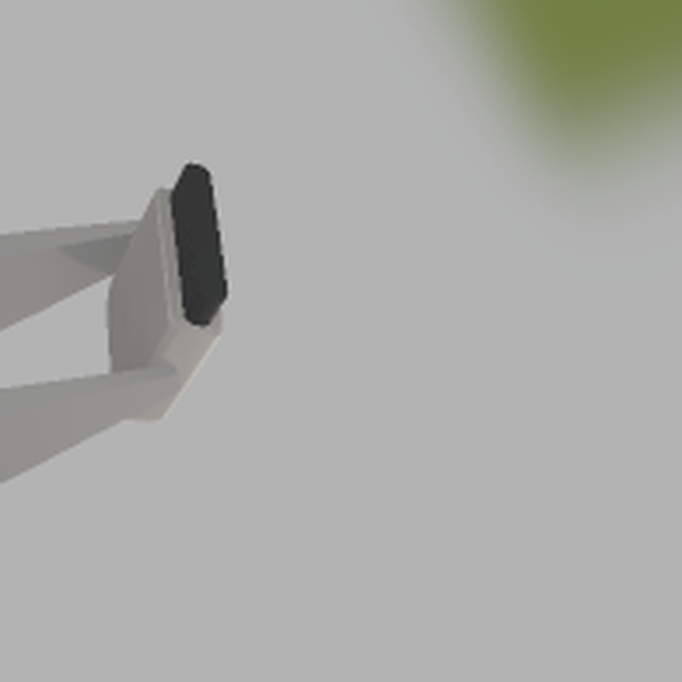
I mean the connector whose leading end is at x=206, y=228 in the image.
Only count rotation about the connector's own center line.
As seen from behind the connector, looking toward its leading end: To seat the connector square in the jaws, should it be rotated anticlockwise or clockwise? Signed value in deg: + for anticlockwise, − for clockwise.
5
